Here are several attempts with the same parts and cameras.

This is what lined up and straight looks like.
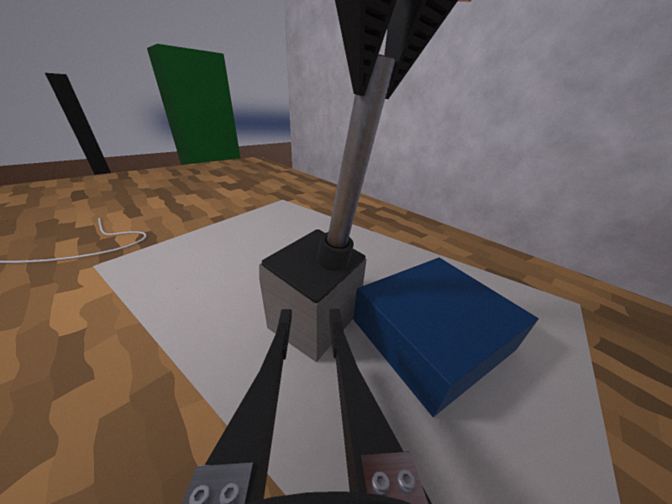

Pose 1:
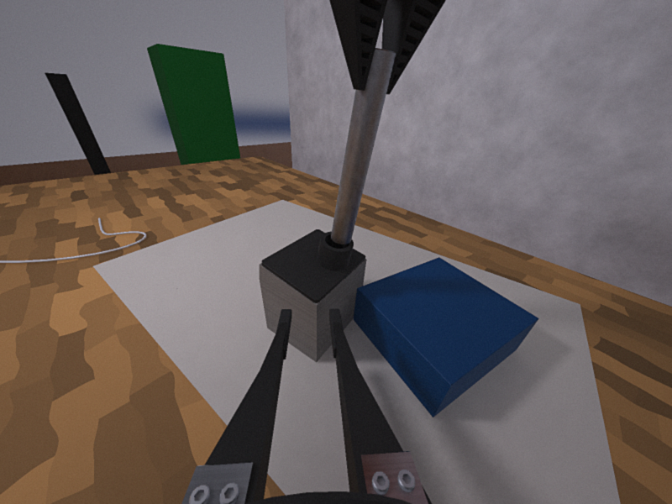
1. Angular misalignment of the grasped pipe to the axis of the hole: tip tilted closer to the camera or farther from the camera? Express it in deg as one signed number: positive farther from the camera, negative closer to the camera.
2
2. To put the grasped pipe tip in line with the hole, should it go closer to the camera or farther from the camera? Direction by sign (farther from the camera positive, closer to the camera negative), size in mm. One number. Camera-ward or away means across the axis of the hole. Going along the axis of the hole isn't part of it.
-2.3
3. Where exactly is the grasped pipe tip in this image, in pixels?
[341, 237]
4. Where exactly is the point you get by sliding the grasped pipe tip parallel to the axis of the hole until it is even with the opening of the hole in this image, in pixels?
[340, 240]

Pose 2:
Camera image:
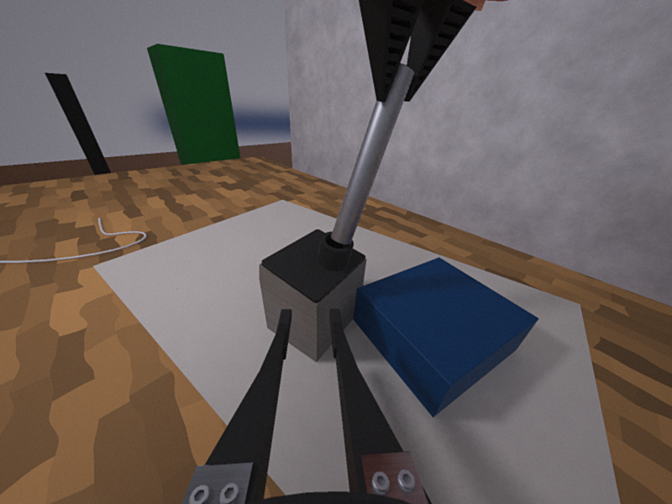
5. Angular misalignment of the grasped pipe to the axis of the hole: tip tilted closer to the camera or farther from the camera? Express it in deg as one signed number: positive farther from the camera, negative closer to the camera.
-15
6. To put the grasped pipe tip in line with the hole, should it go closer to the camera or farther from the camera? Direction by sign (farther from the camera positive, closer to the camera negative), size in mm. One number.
0.6
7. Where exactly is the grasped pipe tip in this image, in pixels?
[340, 239]
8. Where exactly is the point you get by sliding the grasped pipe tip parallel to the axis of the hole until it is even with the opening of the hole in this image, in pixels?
[340, 242]

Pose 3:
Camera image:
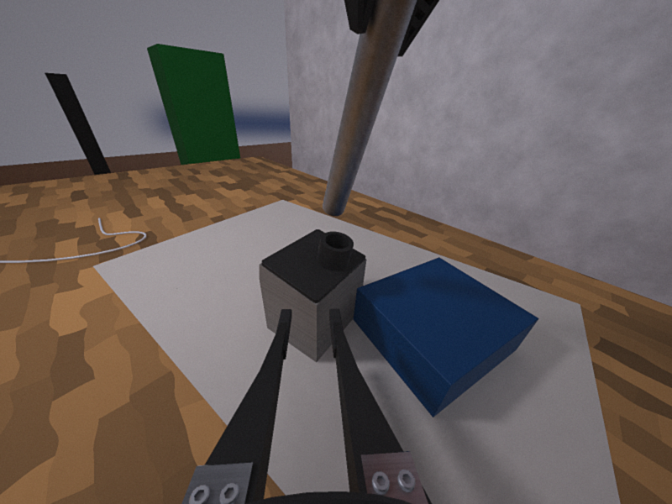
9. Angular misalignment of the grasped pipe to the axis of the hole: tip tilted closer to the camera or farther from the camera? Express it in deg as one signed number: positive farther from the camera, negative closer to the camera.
21
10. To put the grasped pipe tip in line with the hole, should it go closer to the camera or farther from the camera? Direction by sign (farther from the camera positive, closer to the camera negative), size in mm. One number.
-4.2
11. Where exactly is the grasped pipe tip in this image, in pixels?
[333, 207]
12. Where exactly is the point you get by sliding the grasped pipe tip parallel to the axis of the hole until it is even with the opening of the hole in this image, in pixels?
[327, 236]

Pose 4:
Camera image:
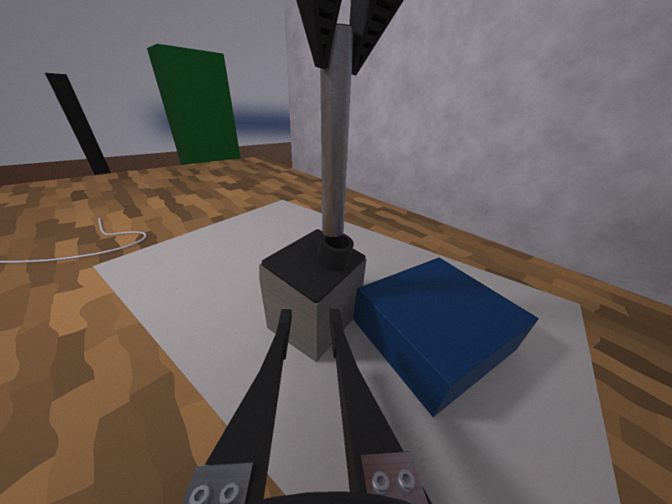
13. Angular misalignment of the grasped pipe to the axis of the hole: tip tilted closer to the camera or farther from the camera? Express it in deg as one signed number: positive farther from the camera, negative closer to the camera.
-1
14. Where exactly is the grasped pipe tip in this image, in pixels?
[332, 231]
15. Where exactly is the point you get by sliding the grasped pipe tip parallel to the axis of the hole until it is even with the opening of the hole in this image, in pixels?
[331, 239]

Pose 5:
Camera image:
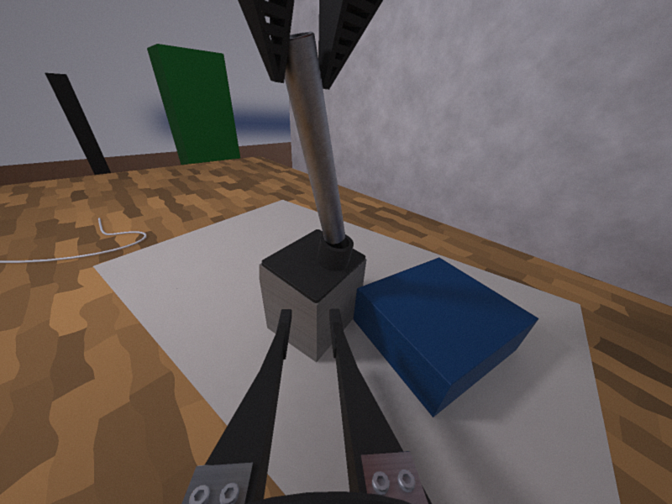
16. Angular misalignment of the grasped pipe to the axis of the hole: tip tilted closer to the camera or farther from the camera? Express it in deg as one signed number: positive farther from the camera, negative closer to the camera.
12
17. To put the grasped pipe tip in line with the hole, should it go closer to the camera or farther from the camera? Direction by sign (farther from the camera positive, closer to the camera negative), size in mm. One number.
3.6
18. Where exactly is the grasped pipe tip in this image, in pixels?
[334, 236]
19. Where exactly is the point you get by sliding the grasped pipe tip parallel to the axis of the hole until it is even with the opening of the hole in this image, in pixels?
[333, 242]

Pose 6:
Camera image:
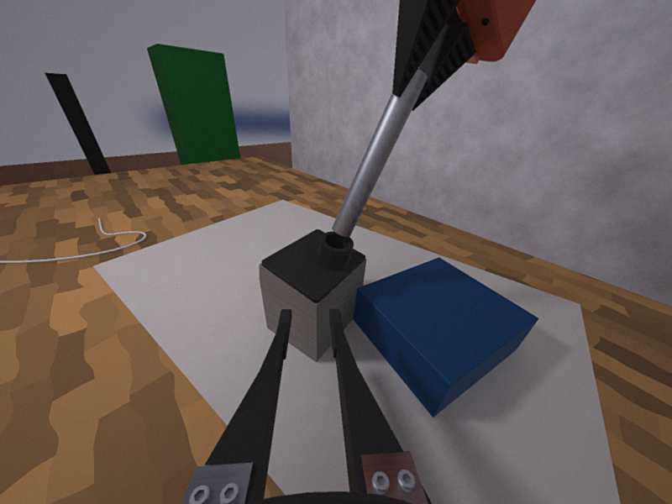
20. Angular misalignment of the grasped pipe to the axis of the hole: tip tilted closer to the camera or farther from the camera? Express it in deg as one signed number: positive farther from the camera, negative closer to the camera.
-15
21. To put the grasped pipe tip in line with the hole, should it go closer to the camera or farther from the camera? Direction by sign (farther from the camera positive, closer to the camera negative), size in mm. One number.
-9.3
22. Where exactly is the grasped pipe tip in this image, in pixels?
[341, 231]
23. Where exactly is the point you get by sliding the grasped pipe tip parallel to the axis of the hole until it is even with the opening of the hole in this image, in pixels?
[340, 235]

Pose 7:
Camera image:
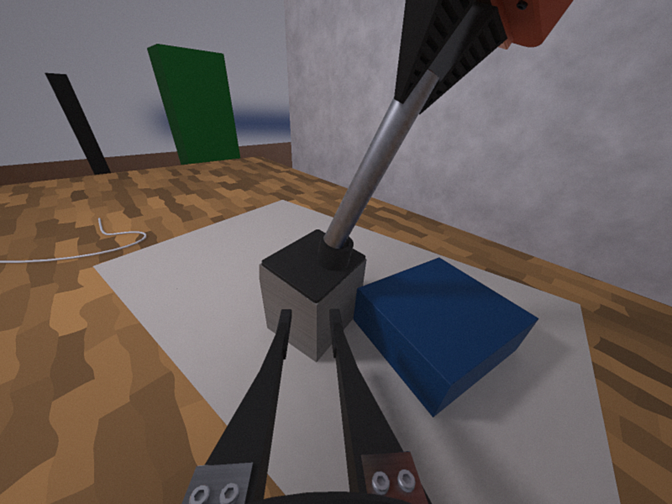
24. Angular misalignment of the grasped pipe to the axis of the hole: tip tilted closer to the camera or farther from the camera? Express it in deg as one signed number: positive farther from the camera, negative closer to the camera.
-4
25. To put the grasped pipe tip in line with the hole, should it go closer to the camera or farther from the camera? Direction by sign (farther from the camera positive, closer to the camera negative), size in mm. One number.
5.6
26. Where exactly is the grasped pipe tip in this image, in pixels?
[333, 241]
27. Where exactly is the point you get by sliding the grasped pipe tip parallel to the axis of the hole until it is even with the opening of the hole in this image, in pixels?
[332, 243]
